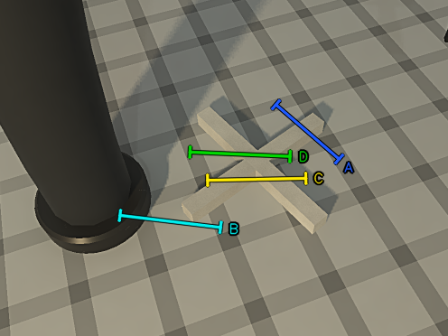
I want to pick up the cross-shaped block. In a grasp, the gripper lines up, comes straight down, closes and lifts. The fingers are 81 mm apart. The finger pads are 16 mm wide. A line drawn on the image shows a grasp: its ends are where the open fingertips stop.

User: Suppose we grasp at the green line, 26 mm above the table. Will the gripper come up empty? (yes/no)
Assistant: yes
